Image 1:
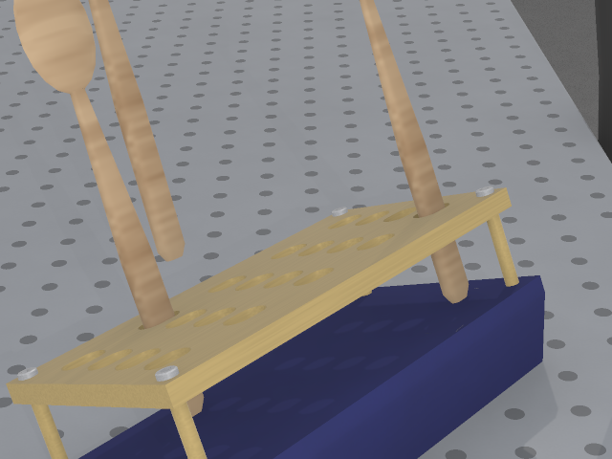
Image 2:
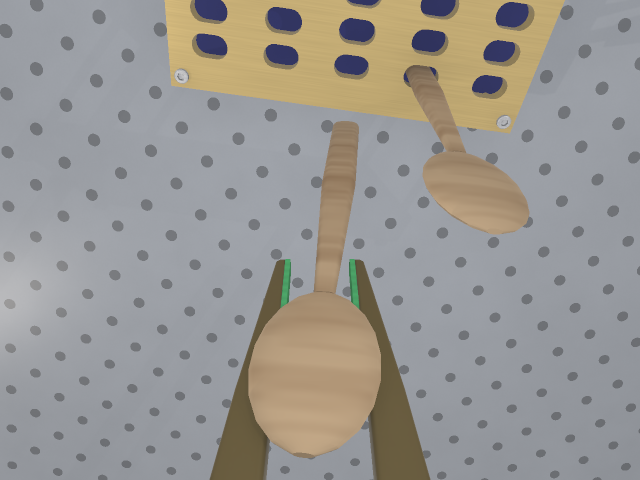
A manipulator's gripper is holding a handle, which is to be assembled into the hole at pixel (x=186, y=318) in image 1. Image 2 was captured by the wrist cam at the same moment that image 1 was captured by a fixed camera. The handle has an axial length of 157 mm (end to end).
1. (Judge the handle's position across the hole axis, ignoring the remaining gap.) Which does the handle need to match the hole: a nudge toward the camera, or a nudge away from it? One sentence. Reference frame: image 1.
It needs a nudge toward the camera.
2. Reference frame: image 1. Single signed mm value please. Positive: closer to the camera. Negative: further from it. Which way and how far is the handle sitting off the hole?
-49
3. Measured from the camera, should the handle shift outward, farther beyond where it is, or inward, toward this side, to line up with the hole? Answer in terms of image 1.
Inward
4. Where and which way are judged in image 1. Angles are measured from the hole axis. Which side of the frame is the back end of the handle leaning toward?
Right
